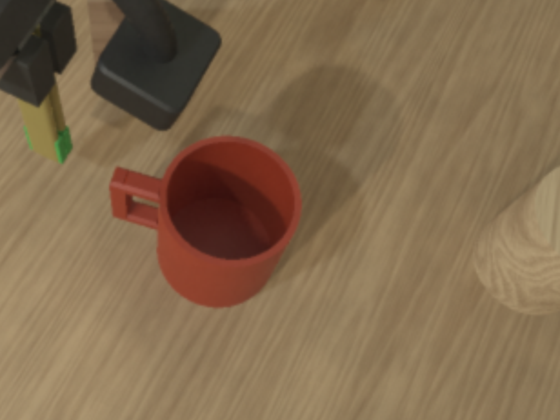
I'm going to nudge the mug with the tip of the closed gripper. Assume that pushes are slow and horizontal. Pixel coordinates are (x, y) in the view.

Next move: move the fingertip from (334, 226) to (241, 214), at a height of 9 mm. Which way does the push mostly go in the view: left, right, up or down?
left

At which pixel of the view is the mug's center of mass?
(210, 226)

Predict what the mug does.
It slides, and turns counterclockwise by about 20° (seen from above).
